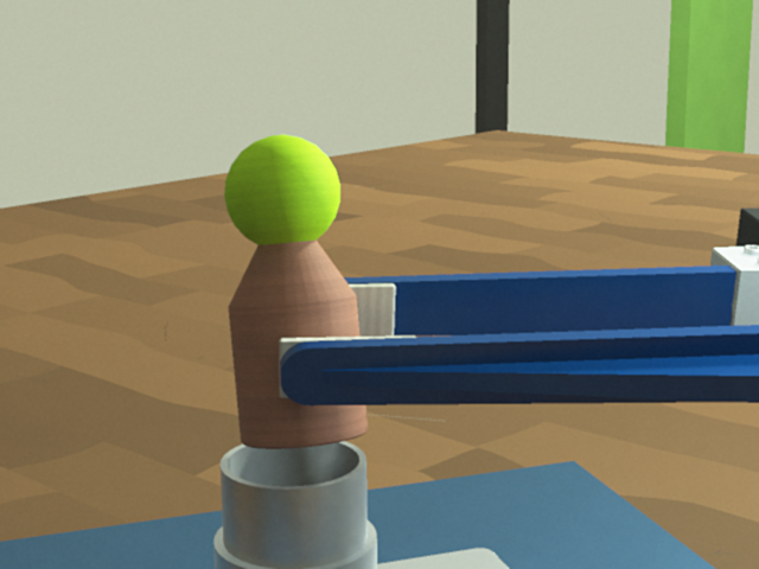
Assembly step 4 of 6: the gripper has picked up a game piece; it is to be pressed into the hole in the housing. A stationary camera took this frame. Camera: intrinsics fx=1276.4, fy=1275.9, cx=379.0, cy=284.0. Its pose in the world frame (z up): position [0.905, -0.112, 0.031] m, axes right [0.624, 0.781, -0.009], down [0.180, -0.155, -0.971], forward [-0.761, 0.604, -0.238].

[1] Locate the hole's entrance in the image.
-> (293, 460)
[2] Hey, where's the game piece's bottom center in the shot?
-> (304, 437)
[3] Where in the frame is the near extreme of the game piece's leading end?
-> (304, 447)
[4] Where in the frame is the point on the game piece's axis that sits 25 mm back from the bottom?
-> (293, 318)
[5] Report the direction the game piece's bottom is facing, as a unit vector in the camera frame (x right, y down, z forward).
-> [0.09, 1.00, 0.05]
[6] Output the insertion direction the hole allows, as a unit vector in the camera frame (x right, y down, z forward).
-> [0.01, 0.97, 0.24]
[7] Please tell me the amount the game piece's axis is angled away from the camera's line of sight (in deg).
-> 81
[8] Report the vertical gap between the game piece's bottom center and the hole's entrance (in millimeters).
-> 5.8
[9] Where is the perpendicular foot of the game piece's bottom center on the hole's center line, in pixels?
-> (292, 434)
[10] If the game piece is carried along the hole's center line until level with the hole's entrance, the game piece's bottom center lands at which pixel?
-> (305, 463)
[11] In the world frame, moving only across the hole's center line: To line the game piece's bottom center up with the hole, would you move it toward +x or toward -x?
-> -x
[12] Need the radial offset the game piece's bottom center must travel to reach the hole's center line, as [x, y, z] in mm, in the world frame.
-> [-2.8, -1.1, 0.0]
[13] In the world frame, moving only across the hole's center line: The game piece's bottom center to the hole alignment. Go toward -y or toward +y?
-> -y
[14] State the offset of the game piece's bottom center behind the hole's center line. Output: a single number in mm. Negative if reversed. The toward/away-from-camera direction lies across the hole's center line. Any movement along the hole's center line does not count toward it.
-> -1.7
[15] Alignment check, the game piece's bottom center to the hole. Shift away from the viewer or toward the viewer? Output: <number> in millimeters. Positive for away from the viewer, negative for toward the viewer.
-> 1.7
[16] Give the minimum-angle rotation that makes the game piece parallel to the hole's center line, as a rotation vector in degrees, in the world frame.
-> [3, 11, 0]
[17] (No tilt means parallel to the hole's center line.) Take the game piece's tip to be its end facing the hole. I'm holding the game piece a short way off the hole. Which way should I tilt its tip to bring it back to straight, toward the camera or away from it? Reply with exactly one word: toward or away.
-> away
